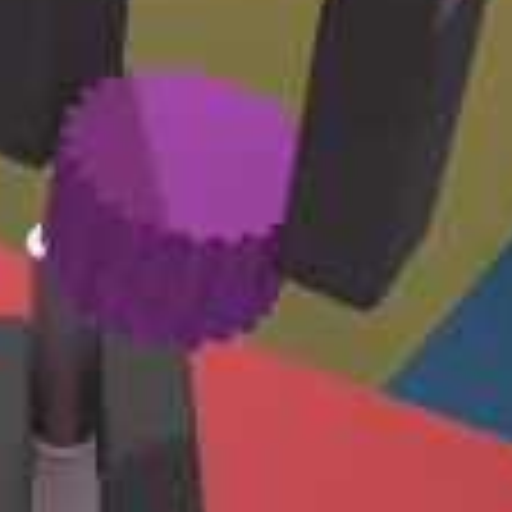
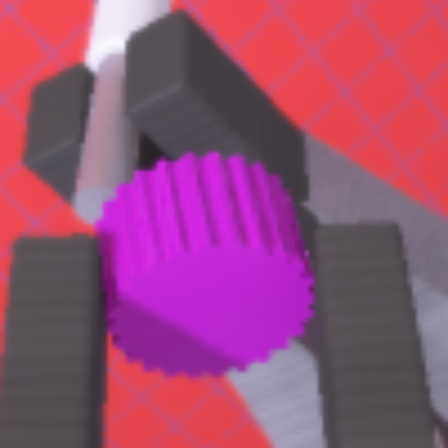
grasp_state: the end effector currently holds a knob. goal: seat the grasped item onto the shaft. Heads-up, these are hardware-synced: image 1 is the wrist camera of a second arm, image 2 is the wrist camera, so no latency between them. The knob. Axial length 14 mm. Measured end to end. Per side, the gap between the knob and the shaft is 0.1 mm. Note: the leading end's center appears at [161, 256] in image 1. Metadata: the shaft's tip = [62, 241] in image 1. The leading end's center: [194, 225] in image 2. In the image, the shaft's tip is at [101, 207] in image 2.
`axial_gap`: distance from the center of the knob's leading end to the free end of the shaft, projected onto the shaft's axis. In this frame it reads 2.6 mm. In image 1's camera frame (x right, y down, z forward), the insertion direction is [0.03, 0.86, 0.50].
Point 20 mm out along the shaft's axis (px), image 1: [60, 61]
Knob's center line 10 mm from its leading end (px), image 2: [208, 290]
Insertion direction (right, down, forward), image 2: [0.06, -0.59, 0.81]
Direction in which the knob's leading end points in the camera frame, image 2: [-0.16, -0.60, 0.79]
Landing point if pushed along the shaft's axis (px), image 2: [195, 209]
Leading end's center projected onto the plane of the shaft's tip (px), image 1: [160, 278]
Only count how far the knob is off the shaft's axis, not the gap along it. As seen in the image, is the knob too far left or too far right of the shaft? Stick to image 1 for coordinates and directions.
Too far right
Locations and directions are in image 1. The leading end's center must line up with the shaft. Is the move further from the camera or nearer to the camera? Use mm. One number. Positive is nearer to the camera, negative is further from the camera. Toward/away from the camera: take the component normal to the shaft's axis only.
-5.6
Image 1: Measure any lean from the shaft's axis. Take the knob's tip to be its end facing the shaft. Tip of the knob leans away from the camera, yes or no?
Yes
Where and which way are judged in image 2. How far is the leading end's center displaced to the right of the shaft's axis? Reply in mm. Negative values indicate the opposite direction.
+10.8
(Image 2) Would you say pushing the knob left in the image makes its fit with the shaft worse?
No
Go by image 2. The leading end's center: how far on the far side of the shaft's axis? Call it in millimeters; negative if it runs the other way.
-1.6
